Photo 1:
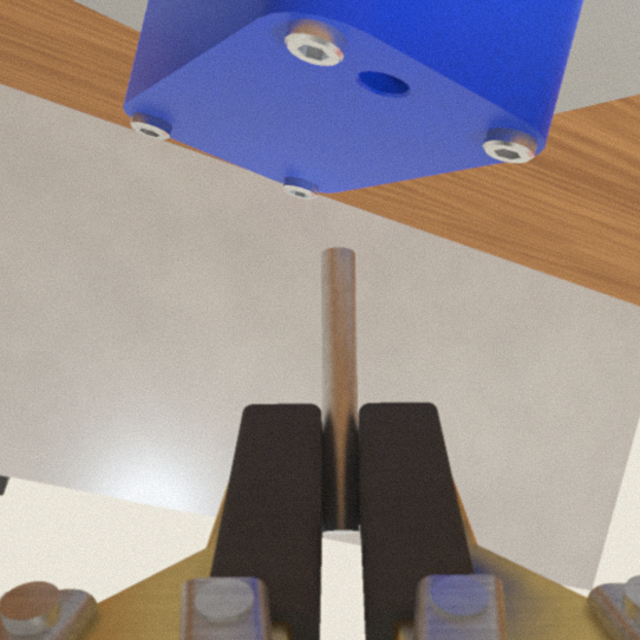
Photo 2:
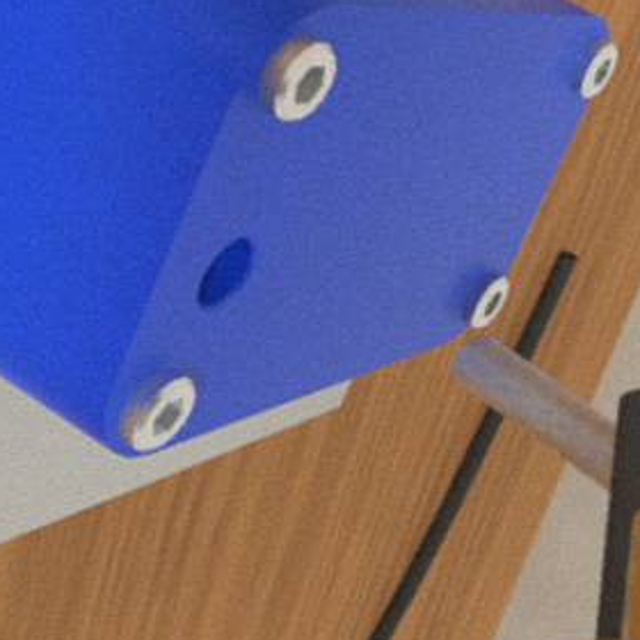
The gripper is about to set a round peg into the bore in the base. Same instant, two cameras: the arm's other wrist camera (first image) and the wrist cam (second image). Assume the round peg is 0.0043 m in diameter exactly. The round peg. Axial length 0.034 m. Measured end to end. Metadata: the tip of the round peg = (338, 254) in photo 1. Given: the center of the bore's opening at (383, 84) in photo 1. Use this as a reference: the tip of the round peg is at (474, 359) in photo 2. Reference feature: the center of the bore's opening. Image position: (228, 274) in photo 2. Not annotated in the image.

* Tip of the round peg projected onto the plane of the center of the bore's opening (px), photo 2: (278, 238)
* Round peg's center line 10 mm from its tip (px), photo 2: (562, 422)
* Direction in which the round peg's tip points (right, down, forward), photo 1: [-0.01, -0.98, 0.19]
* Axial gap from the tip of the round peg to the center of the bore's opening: 19 mm
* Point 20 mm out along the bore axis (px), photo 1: (339, 255)
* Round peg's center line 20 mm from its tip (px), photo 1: (340, 413)

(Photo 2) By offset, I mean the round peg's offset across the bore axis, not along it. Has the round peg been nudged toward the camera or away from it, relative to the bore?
Away from it
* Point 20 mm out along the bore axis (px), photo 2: (441, 408)

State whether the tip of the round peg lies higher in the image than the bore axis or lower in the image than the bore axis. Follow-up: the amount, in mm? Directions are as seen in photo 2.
Higher, 4 mm

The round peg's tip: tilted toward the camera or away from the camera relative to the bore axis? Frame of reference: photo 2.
Away

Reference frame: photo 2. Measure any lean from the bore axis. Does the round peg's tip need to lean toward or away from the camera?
It needs to lean toward the camera.
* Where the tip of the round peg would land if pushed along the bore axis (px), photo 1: (376, 101)
